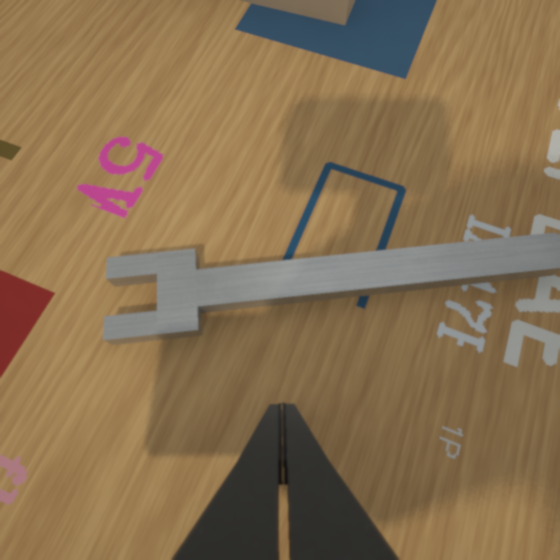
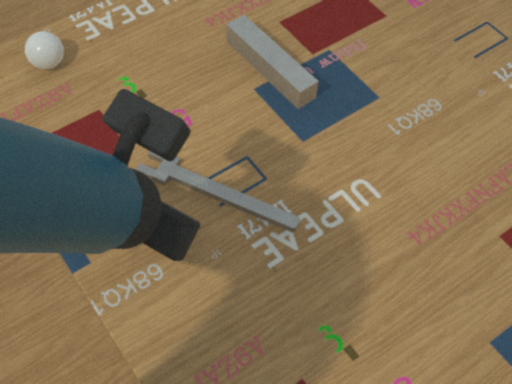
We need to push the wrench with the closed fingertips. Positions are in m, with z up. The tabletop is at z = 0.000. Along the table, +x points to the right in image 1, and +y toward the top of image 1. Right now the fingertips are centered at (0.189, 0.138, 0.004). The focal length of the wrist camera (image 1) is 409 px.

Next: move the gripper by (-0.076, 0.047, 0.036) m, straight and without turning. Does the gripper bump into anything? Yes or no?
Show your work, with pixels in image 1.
Path of the gripper's tip: (282, 412) to (36, 245)
Height above the table: 0.004 m to 0.040 m
Nothing is in the way.
Answer: No

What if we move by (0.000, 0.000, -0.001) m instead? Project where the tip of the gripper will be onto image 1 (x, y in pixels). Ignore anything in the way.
(282, 412)

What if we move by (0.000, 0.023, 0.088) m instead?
(281, 239)

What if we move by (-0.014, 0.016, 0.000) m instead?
(243, 366)
